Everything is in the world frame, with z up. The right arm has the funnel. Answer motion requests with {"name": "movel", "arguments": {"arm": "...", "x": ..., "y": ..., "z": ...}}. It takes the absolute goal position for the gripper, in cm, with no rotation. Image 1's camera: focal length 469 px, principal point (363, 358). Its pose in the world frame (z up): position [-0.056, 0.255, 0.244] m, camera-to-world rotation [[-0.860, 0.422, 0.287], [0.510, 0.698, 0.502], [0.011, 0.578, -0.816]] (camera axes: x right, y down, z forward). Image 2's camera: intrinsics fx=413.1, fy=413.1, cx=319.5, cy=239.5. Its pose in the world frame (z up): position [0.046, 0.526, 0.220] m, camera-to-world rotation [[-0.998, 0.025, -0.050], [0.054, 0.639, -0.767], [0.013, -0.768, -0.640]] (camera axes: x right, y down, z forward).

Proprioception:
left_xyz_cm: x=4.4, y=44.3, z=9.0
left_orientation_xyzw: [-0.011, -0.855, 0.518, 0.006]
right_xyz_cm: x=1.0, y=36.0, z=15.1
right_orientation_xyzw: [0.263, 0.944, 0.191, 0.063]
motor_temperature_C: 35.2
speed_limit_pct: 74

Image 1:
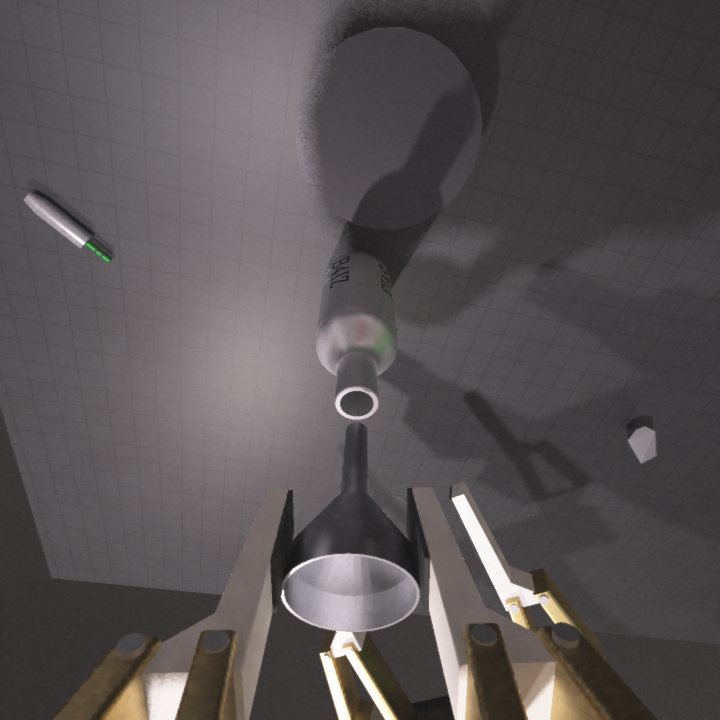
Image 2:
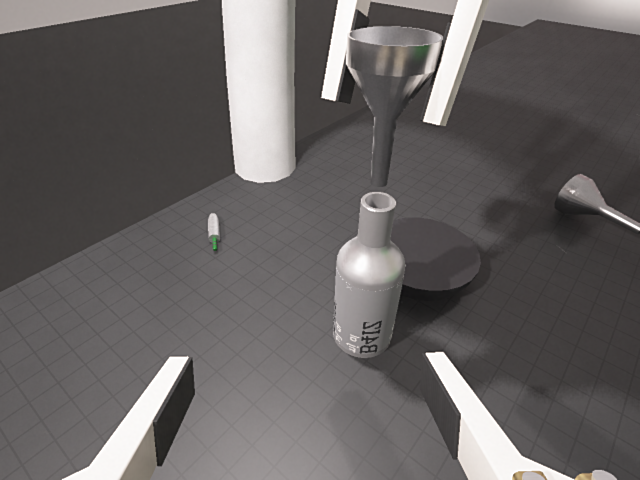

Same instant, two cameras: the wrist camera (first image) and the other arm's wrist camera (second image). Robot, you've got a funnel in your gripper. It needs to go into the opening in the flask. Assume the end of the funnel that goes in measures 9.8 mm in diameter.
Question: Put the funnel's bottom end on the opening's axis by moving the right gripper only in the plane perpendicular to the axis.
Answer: {"name": "movel", "arguments": {"arm": "right", "x": 0.9, "y": 35.8, "z": 15.1}}
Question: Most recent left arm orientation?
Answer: [-0.011, -0.855, 0.518, 0.006]
